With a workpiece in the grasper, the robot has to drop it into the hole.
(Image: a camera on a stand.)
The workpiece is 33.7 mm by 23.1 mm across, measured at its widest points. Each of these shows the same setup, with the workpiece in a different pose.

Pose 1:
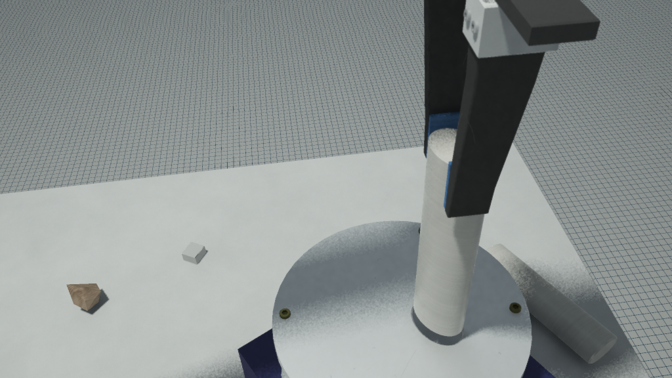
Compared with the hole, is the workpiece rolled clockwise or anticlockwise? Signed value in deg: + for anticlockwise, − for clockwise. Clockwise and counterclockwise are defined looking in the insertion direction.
0

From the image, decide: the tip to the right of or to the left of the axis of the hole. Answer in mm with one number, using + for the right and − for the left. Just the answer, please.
0.0

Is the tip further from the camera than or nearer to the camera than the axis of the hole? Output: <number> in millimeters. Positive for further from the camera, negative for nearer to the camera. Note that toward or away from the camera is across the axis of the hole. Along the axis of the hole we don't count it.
-0.1

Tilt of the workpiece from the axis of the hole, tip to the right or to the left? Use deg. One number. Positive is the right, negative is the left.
0

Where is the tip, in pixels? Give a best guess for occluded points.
(437, 315)

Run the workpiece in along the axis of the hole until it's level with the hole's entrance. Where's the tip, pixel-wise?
(437, 322)

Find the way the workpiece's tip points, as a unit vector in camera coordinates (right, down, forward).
[0.03, 0.74, 0.67]

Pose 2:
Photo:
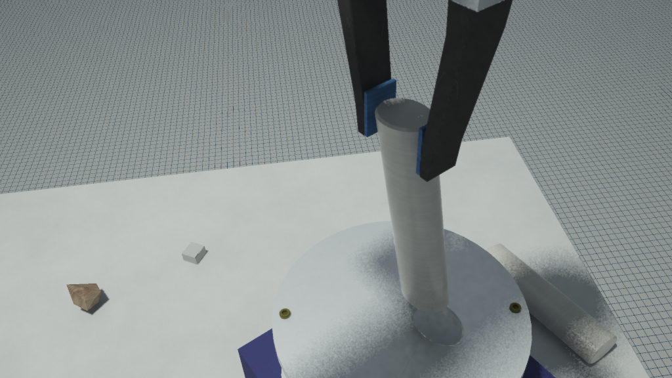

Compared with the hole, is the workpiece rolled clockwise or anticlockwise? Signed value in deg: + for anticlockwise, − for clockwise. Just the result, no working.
-3

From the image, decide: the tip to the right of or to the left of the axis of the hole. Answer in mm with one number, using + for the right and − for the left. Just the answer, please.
-8.9

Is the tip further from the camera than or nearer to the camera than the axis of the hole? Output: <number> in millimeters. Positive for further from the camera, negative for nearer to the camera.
8.3

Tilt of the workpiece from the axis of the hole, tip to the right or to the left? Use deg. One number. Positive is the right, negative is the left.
8

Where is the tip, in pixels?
(424, 293)

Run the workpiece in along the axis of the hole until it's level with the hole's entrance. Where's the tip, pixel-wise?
(423, 308)

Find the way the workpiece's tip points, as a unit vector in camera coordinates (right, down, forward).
[0.17, 0.78, 0.61]

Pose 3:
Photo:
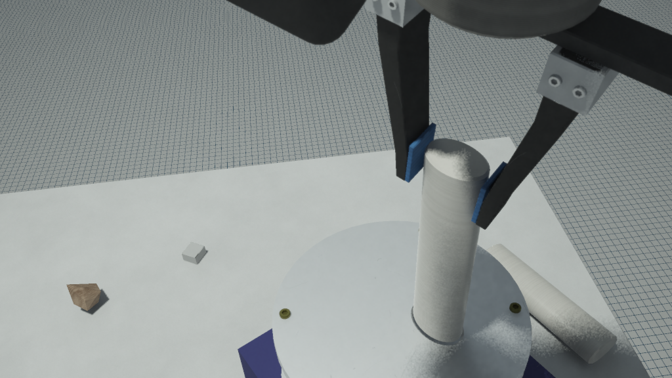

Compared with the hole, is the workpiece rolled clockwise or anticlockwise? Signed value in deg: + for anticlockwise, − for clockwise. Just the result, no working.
0

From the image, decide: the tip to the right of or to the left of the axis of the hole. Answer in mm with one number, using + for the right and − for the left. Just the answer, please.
0.0

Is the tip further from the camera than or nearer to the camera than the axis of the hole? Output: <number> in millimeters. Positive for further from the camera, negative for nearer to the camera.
0.0

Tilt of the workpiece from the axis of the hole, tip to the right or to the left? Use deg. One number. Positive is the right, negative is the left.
0

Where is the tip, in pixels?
(437, 321)

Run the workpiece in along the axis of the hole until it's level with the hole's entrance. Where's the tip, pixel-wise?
(437, 321)

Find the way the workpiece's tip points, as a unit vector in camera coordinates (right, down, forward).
[0.04, 0.74, 0.67]

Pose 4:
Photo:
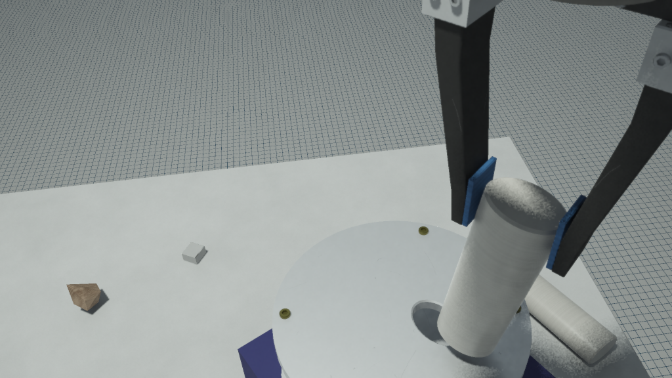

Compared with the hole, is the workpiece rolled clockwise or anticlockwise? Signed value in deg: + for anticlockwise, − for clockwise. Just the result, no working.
18

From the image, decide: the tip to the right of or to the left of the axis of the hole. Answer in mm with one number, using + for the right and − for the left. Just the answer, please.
16.6

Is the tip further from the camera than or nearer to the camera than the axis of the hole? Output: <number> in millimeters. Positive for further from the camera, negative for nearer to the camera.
-13.5

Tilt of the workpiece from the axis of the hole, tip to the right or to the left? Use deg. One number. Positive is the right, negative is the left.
-6

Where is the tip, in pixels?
(465, 334)

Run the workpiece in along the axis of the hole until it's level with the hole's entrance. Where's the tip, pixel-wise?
(462, 347)

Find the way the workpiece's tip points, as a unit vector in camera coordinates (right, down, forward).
[-0.01, 0.60, 0.80]

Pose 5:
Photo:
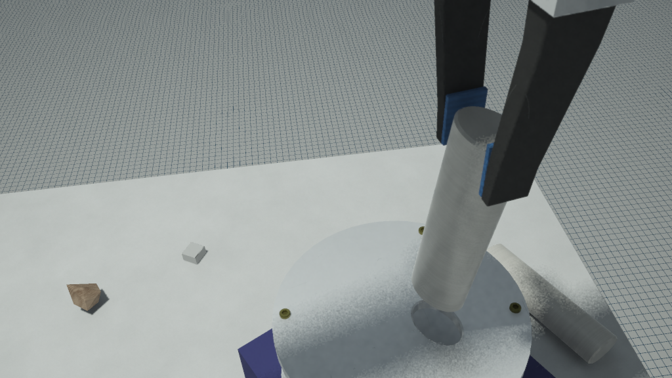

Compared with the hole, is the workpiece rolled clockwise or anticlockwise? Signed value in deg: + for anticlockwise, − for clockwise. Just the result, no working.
7

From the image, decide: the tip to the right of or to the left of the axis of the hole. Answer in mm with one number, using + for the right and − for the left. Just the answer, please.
-2.2

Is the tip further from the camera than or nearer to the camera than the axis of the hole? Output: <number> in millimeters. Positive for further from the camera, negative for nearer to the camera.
2.0

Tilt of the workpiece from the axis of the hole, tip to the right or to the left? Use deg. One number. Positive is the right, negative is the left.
-6

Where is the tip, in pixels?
(437, 289)

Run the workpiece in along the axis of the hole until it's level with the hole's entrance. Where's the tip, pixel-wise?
(433, 318)

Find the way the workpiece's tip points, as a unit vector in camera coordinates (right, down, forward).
[-0.05, 0.65, 0.76]

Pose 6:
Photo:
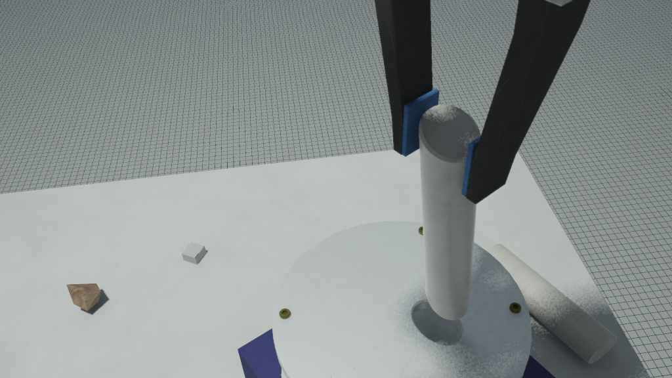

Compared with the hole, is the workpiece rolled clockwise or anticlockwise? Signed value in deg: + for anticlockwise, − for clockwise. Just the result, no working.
-28

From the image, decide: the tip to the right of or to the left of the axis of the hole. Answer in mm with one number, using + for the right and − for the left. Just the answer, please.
3.6

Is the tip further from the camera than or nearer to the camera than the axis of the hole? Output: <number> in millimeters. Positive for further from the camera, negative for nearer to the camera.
-2.4

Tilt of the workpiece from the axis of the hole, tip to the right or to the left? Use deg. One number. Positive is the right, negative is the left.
4

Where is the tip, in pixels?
(447, 294)

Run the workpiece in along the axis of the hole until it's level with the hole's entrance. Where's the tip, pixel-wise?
(442, 326)

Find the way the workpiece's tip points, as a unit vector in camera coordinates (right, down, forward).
[0.13, 0.65, 0.75]

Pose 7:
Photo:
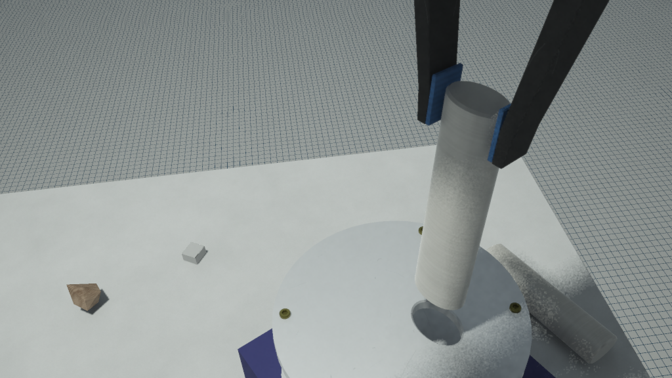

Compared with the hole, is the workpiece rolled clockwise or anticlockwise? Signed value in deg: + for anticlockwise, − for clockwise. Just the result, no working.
-2

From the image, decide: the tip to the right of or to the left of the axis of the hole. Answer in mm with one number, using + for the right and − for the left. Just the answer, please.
-1.0

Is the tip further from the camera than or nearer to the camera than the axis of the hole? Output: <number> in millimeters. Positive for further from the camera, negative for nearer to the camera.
3.2

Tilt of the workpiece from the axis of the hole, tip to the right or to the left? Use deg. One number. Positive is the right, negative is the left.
-3

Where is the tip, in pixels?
(439, 289)

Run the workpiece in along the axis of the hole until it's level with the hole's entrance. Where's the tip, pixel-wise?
(435, 317)

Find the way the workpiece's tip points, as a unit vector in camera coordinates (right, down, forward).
[-0.03, 0.77, 0.63]

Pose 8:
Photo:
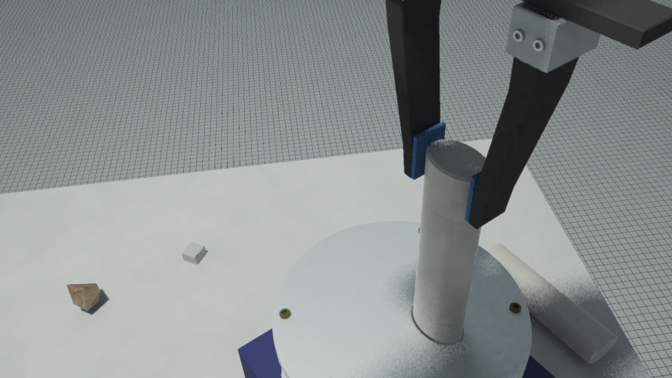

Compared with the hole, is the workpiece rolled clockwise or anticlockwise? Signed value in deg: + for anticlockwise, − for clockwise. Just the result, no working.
0

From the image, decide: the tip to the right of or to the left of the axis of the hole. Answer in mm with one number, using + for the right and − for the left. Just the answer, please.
0.0

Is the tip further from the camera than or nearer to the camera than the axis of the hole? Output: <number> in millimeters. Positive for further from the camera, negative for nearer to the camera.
0.0

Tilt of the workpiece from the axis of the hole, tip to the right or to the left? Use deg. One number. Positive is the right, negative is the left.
0

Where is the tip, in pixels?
(437, 321)

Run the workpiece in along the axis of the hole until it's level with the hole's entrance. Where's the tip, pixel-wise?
(437, 322)

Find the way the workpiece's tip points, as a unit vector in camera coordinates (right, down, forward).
[0.04, 0.74, 0.67]
